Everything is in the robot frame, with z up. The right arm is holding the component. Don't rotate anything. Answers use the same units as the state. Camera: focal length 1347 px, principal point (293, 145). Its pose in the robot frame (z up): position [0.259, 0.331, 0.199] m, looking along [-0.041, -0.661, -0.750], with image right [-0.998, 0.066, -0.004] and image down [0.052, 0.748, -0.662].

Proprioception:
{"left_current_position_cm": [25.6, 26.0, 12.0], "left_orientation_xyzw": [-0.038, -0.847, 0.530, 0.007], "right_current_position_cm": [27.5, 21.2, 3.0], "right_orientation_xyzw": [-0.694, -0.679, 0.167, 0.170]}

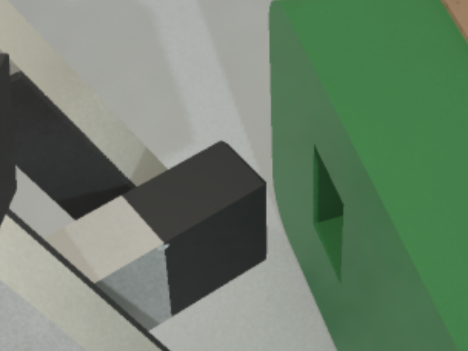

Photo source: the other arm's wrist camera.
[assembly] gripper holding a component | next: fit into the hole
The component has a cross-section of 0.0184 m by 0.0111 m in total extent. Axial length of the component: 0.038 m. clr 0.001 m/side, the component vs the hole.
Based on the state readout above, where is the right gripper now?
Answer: [27.5, 21.2, 3.0]
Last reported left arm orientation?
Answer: [-0.038, -0.847, 0.530, 0.007]
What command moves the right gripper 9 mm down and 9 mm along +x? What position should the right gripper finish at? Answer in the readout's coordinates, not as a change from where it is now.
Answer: [28.4, 21.2, 2.1]
